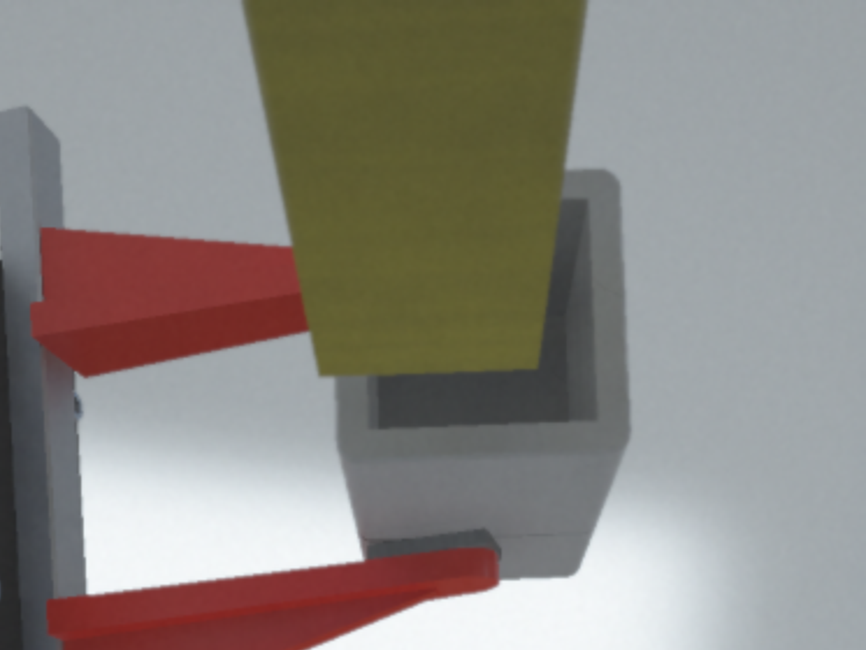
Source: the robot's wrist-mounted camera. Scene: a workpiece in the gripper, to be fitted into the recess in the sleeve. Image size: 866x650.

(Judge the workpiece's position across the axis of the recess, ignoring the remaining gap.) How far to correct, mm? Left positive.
-5.6 mm
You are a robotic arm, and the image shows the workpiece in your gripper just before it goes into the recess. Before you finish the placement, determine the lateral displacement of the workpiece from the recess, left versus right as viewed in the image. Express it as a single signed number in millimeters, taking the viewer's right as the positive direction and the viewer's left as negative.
-5.6 mm
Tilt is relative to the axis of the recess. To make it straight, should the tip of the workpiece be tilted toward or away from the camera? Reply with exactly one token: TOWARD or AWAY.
AWAY
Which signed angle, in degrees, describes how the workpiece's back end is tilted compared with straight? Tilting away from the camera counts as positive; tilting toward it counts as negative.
+4.0°
